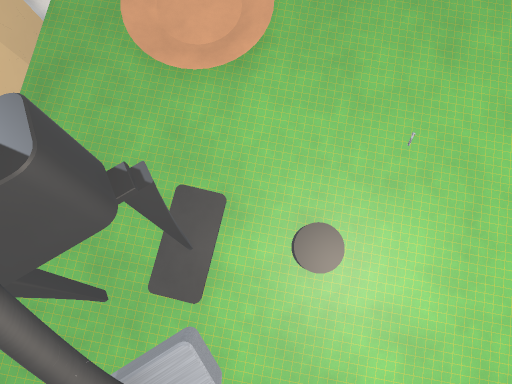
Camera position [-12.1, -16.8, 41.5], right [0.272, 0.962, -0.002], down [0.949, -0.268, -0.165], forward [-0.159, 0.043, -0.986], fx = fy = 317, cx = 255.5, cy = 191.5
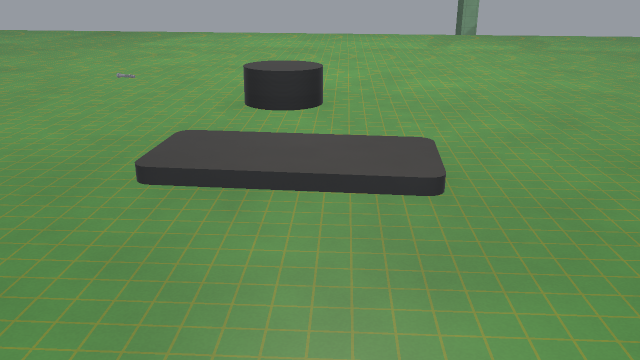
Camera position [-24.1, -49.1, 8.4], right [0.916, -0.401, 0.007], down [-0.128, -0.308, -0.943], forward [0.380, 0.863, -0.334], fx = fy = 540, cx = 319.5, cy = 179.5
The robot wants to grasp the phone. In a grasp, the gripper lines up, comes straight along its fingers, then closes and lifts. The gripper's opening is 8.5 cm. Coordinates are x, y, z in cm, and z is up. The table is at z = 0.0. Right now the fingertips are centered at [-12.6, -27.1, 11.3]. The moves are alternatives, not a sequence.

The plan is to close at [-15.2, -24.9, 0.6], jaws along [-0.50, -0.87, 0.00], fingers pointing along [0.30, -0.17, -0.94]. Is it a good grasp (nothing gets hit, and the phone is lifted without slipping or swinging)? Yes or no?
Yes

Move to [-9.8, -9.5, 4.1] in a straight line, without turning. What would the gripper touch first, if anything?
Nothing

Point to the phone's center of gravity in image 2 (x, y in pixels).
[295, 158]
